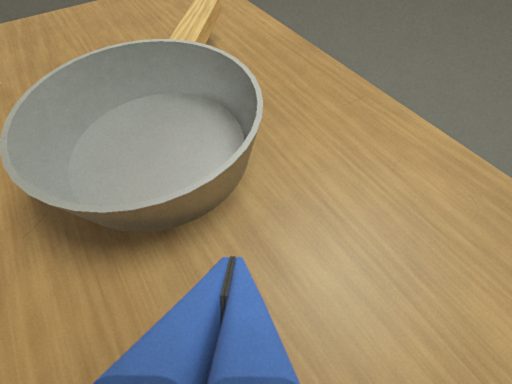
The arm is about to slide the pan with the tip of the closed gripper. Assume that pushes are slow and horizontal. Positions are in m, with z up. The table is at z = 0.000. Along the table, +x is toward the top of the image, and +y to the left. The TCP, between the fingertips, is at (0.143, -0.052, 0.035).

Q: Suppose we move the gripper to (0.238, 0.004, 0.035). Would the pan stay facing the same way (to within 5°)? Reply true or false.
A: true

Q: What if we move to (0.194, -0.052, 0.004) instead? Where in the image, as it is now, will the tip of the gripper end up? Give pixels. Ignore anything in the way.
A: (240, 207)

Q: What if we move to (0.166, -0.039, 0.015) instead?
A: (214, 242)

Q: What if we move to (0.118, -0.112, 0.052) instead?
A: (406, 337)

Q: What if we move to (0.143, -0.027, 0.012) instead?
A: (187, 286)
